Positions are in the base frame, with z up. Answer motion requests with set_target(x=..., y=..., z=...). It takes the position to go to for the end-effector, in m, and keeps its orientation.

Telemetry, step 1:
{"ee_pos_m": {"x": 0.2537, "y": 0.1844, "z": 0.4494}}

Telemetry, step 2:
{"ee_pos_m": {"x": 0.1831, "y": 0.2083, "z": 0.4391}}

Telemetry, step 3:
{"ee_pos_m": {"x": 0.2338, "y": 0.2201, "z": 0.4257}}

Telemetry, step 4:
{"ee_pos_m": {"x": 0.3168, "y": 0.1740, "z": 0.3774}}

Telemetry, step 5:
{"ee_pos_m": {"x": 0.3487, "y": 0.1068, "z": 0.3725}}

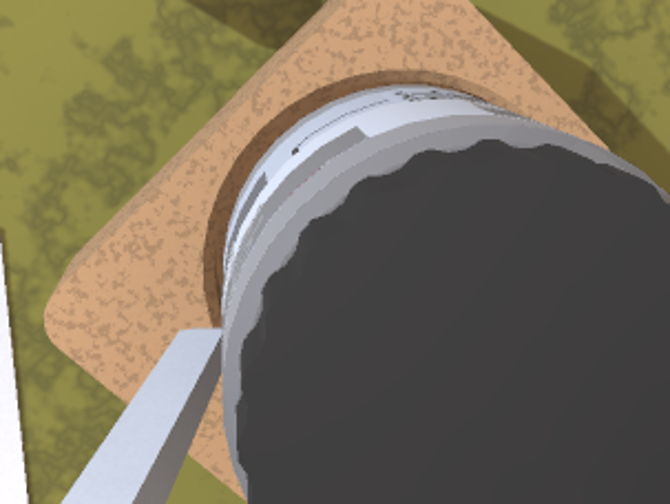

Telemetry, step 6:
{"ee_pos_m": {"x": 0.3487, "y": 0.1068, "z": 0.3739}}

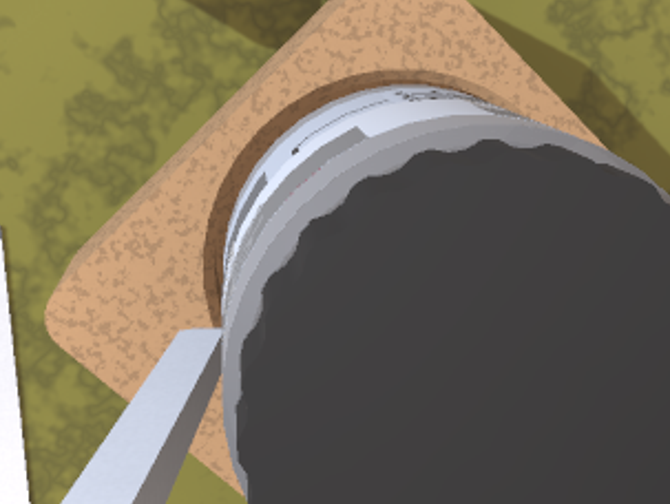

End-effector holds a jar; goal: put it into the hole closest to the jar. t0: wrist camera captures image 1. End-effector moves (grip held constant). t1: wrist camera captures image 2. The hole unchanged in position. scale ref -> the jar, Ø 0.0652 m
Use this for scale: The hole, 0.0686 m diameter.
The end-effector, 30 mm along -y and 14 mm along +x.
set_target(x=0.3627, y=0.0768, z=0.3739)
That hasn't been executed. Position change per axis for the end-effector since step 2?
{"x": 0.1656, "y": -0.1015, "z": -0.0652}
